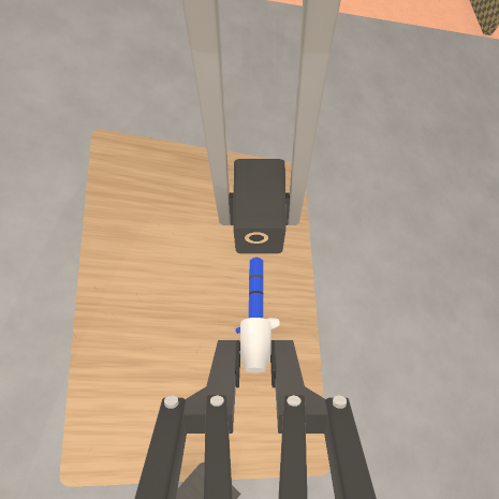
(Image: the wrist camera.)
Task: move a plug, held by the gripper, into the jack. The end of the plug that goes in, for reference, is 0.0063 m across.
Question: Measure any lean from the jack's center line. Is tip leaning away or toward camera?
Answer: away
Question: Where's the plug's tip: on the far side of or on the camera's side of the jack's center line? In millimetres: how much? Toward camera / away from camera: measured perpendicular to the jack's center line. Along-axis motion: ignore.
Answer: camera's side, 0.1 mm
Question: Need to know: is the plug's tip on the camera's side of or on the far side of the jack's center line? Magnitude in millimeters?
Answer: camera's side, 0.1 mm
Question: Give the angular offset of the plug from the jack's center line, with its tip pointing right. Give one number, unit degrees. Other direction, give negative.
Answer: +1
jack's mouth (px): (256, 238)
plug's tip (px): (256, 259)
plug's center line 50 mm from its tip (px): (255, 369)
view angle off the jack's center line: 63°
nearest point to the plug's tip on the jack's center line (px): (256, 259)
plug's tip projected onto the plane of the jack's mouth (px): (256, 237)
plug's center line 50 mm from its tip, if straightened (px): (256, 371)
